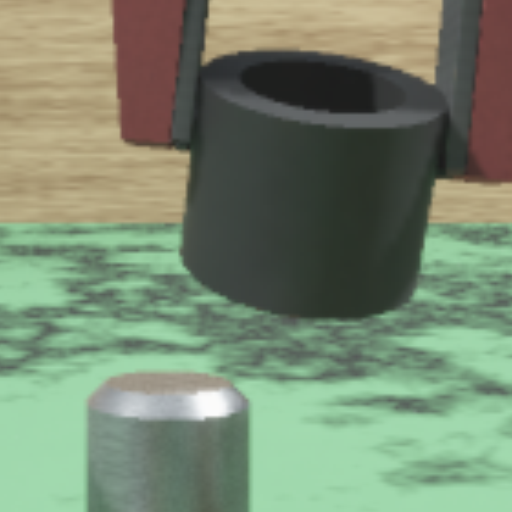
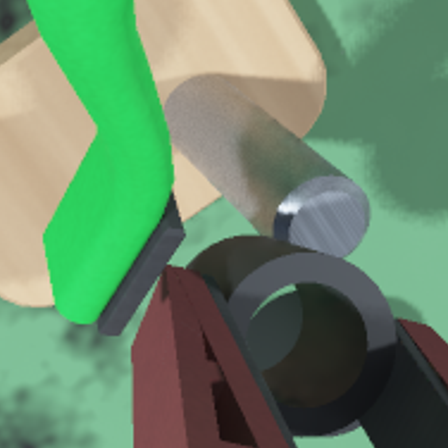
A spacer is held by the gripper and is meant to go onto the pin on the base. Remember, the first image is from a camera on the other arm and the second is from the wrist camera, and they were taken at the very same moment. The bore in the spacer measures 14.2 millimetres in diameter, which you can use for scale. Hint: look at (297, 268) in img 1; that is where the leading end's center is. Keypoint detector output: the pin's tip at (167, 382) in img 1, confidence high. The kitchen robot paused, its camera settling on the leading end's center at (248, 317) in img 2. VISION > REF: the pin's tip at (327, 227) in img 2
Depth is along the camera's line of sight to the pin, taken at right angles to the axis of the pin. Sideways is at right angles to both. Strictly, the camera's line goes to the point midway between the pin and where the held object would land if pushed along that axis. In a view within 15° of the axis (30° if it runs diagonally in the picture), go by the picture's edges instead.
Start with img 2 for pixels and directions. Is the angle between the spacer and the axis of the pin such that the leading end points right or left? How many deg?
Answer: 11° left
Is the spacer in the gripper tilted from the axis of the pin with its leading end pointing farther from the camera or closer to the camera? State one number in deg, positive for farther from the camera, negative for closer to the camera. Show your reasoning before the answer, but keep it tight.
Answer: Leading end at (248, 317)
10 mm back along its center line: (280, 332)
If it were straight, that would be at (282, 358)
The difference has a component of 17.5 px closer to the camera
At about 6.98 px/mm, that's 17.5 / 6.98 = 2.5 mm
Its back end leans asin(2.5 / 10) = 14° that way, so its leading end points farther from the camera
=> 14
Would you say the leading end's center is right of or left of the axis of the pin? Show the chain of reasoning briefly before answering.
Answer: Leading end at (248, 317), pin at (327, 227)
Gap along the axis ≈ 8.2 mm
Pushed straight on, it lands at (222, 286)
Its miss has a component of 116.4 px left
Scale that way ≈ 7.74 px/mm
Offset = 116.4 / 7.74 = 15.0 mm
=> left
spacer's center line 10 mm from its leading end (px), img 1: (311, 162)
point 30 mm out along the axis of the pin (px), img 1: (167, 17)
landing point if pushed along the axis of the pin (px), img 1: (297, 360)
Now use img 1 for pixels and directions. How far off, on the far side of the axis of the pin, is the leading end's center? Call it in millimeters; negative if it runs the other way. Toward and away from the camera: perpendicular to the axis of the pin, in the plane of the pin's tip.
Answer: 10.9
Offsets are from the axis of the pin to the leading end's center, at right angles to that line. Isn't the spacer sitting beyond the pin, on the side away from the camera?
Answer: Yes
